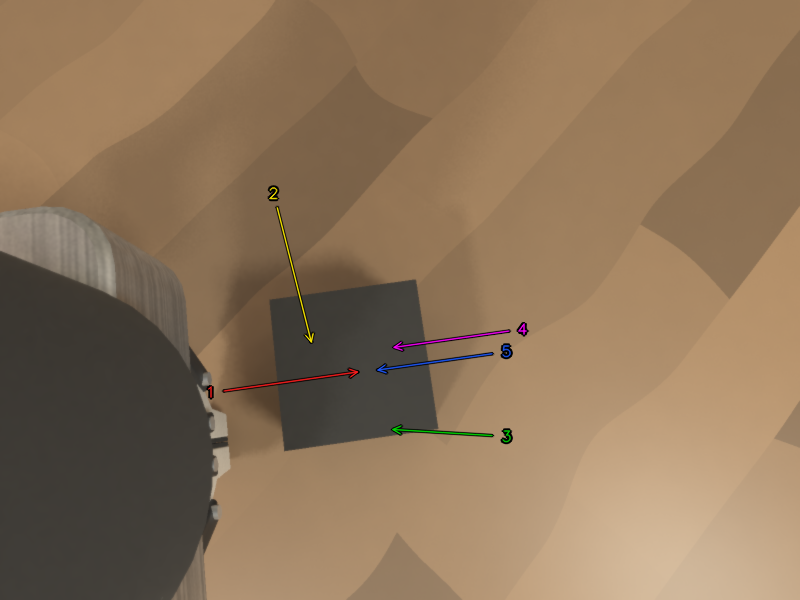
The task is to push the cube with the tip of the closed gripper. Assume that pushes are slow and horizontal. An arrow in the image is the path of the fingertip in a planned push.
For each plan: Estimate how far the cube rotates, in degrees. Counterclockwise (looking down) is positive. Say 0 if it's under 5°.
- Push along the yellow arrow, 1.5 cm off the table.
46
